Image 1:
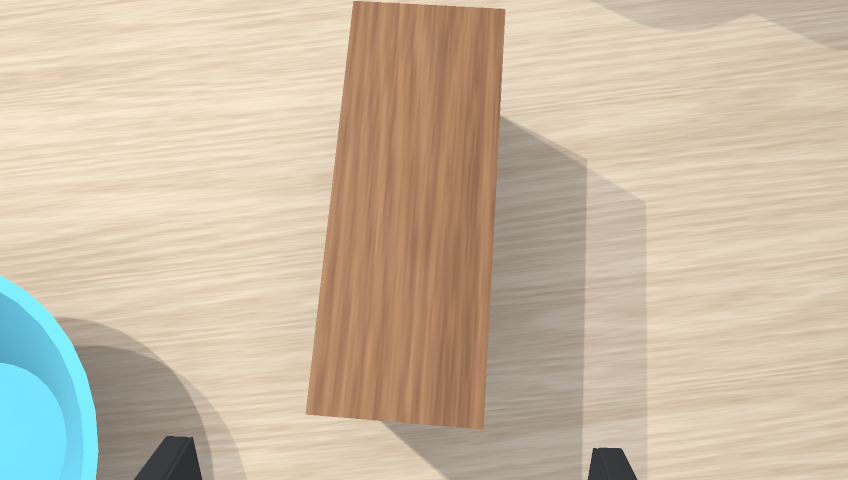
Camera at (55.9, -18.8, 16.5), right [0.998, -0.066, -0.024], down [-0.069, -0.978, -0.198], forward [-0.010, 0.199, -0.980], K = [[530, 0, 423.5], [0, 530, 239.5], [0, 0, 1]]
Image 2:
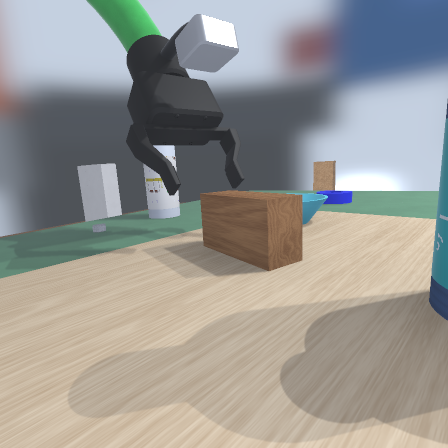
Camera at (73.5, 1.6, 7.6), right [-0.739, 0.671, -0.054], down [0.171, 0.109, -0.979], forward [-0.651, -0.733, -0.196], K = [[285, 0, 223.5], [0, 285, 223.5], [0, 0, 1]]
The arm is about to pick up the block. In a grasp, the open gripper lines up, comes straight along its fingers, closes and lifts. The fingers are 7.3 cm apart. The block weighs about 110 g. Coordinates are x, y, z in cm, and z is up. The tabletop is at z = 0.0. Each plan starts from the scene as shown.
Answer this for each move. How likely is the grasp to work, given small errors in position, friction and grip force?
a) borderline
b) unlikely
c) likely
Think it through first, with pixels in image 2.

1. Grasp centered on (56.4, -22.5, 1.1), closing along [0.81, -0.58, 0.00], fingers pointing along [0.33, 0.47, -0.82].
Open fingertips: (159, 234) and (228, 229)
Their height above the table: 1.1 cm
Way in: a finger hits the block at (231, 216).
Answer: b

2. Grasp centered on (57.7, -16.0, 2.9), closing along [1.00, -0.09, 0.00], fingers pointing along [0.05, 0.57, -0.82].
Open fingertips: (187, 231) and (256, 217)
Their height above the table: 2.9 cm
Way in: a finger hits the block at (240, 191).
Answer: b

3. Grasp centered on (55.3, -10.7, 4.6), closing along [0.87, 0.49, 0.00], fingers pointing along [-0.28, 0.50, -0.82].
Open fingertips: (290, 211) and (299, 198)
Their height above the table: 4.6 cm
Way in: clear.
The fingers overlap it by 1.4 cm from their tips.
They meet a corner or a slope.
That's too steep for friction to hold.
Answer: b

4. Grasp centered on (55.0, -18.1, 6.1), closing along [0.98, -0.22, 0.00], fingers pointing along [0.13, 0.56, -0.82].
Open fingertips: (193, 186) and (260, 180)
Their height above the table: 6.1 cm
Way in: clear.
Between the pads: nothing. They close 0.4 cm short of it.
Answer: b

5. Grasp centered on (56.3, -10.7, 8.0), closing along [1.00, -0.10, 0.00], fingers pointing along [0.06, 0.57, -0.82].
Open fingertips: (247, 159) and (318, 156)
Their height above the table: 8.0 cm
Way in: clear.
Between the pads: nothing. They close 3.9 cm to the side of it.
Answer: b
